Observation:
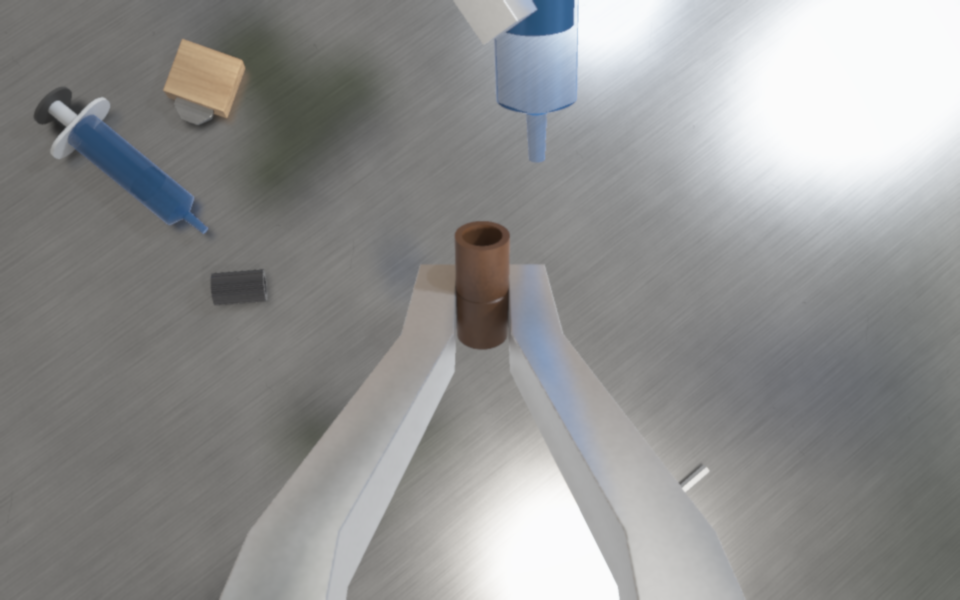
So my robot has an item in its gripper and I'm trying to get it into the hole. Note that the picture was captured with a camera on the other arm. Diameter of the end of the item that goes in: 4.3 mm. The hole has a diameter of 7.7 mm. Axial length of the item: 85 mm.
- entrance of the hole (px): (482, 235)
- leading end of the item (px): (536, 159)
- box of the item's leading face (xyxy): [528, 155, 544, 162]
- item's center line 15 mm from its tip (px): (536, 91)
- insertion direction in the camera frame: [0.00, 0.80, 0.60]
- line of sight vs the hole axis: 57.9°
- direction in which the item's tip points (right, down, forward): [0.04, 0.82, 0.58]
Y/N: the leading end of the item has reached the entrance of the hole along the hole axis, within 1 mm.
yes
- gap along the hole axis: 1 mm
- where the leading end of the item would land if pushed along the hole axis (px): (536, 162)
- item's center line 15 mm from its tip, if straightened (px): (539, 92)
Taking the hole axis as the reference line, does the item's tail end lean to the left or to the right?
left
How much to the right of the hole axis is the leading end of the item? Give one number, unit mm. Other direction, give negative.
11
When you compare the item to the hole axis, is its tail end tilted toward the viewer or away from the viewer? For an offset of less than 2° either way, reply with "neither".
neither
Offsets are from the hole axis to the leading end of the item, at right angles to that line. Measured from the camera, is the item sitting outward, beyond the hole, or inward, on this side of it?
Outward
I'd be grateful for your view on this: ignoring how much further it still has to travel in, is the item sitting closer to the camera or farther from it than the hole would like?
farther
